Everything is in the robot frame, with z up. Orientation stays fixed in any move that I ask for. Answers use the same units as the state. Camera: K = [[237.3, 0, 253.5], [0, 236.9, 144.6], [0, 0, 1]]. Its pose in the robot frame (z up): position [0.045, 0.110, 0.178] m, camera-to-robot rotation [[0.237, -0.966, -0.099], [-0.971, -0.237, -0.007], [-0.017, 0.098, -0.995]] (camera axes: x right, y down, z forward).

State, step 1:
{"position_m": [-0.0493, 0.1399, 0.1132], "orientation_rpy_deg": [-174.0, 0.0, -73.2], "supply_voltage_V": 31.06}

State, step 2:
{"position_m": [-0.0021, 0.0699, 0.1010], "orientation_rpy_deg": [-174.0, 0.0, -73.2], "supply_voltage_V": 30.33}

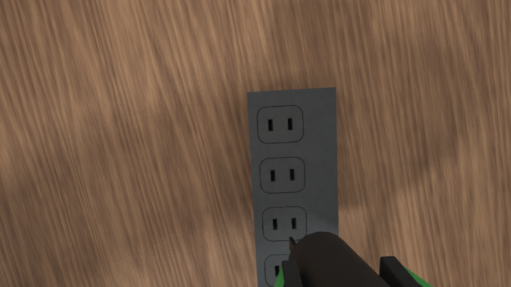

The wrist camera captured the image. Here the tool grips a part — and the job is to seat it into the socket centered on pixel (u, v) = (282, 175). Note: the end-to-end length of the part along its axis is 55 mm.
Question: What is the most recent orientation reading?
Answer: [-174.0, 0.0, -73.2]

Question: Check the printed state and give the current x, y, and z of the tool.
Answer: [-0.0021, 0.0699, 0.1010]

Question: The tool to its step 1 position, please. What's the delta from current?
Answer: [-0.0472, 0.0700, 0.0122]
